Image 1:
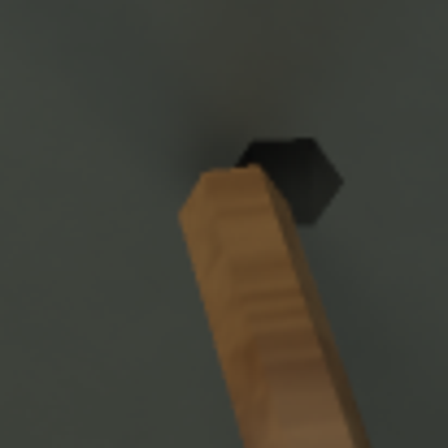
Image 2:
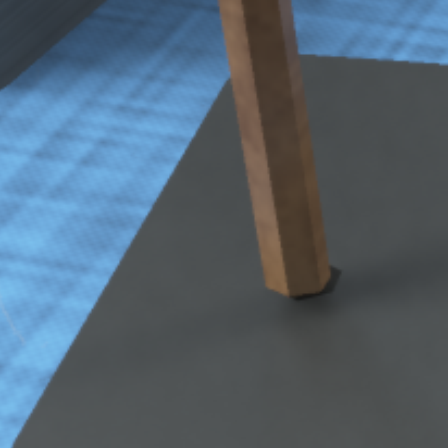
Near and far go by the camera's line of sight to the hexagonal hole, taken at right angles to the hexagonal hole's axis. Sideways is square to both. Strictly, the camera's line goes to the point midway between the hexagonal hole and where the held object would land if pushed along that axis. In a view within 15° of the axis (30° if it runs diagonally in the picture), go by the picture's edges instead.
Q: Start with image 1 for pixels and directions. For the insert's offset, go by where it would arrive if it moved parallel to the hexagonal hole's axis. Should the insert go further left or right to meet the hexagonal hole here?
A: right
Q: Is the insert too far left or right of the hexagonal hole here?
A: left
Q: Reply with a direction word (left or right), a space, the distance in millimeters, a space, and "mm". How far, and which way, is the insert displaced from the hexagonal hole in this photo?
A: left 3.7 mm
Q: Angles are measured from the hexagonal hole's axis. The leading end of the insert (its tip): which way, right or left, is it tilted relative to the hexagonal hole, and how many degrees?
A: Left, 10°
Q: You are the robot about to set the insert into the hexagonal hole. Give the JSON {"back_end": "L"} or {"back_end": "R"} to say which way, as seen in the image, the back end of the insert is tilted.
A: {"back_end": "R"}
